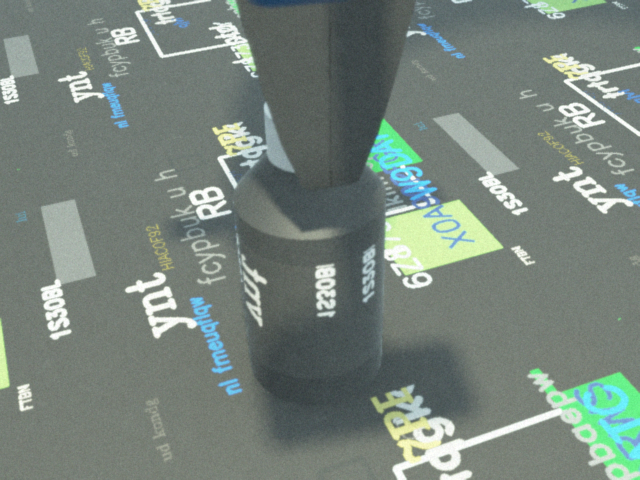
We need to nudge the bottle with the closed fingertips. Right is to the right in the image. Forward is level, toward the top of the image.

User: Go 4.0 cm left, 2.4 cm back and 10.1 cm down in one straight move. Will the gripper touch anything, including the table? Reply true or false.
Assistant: false
